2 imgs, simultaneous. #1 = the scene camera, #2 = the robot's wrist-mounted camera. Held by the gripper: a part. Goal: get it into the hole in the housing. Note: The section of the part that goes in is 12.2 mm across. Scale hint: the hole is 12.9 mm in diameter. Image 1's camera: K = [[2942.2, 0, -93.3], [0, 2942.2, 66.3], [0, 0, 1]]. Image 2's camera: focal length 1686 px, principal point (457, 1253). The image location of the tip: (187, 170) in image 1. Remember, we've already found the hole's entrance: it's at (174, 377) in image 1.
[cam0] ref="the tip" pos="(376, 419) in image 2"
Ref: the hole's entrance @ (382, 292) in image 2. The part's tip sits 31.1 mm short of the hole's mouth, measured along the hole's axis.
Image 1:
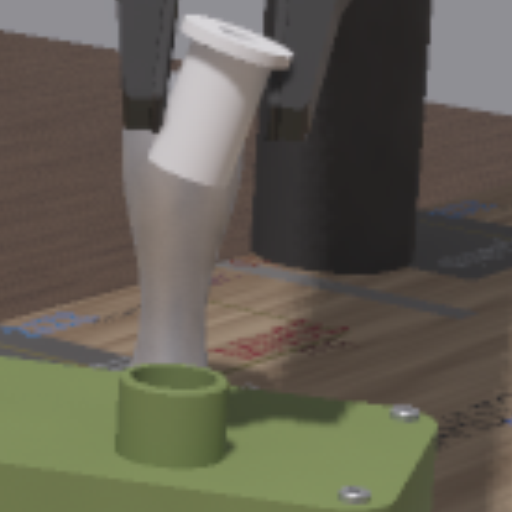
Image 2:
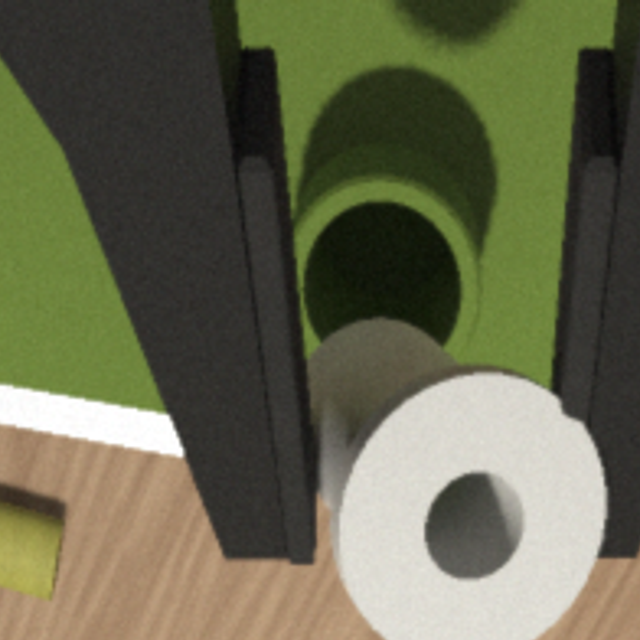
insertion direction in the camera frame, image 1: [-0.04, 0.99, 0.17]
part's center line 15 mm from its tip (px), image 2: (442, 491)
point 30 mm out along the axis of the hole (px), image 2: (374, 415)
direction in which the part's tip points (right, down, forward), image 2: [-0.30, -0.64, 0.70]
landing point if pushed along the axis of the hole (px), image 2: (384, 290)
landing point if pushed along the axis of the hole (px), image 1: (175, 377)
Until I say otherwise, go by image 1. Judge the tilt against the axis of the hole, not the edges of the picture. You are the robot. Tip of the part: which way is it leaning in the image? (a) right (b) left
b
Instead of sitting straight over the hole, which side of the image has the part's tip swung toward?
Left
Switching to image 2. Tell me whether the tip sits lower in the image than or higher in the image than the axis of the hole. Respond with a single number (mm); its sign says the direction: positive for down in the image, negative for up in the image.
0
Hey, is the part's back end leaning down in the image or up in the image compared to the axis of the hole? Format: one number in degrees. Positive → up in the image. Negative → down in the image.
1
